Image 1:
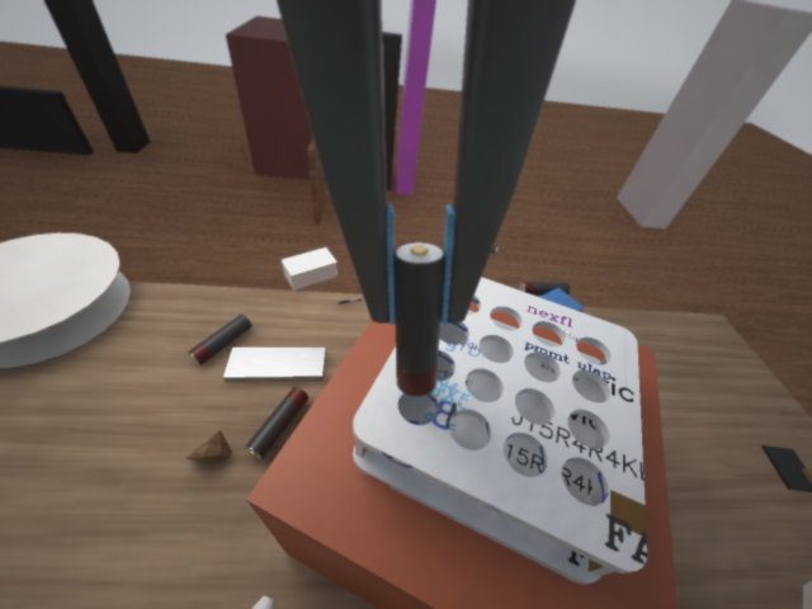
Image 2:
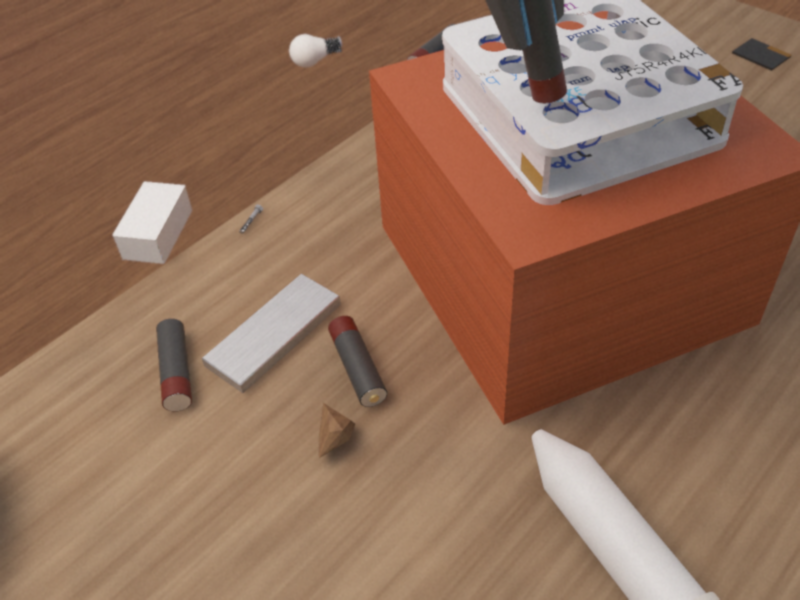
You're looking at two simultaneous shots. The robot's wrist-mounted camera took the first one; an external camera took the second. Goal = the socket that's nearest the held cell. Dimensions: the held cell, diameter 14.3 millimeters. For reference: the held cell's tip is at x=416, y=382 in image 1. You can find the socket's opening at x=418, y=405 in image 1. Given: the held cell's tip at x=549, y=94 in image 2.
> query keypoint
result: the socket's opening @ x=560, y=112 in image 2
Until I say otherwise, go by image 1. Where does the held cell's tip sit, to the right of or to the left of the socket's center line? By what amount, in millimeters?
2.6 mm left
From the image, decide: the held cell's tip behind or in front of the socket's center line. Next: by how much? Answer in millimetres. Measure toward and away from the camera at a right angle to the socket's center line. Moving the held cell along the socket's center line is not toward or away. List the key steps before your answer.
Image 1: lower end at x=416, y=382, socket at x=418, y=405
Image 2: lower end at x=549, y=94, socket at x=560, y=112
Let g be the gap along the axis, d the offset away from image 1's camera, and s the offset to the right in image 1
s ≈ -2.6 mm
In image 1 it looks 7.5 mm out along the axis: 0.49 g + 0.87 d + 0.02 s = 7.5
In image 2 it looks 6.7 mm out along the axis: 0.82 g + 0.42 d + 0.4 s = 6.7
Solving: g = 7.0 mm, d = 4.7 mm
=> 4.7 mm behind
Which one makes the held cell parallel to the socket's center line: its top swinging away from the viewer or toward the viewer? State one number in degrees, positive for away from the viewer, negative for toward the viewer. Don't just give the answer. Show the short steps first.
Lower end at x=416, y=382
50 mm back along its center line: x=419, y=252
If it were straight, that would be at x=440, y=276
The difference has a component of 23.7 px away from the viewer
At about 2.39 px/mm, that's 23.7 / 2.39 = 9.9 mm
Its top leans asin(9.9 / 50) = 11° that way, so its lower end points toward the viewer
=> -11
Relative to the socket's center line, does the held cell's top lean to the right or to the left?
left
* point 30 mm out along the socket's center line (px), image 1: x=431, y=356
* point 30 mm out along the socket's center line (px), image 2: x=567, y=46
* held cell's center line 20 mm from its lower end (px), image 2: x=541, y=49
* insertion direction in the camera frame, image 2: [0.05, 0.68, 0.73]
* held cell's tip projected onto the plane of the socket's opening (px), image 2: x=548, y=109
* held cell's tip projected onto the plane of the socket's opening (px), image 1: x=414, y=392
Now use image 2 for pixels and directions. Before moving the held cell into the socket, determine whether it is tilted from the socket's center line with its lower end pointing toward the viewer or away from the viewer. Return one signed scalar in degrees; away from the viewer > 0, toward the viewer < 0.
-3
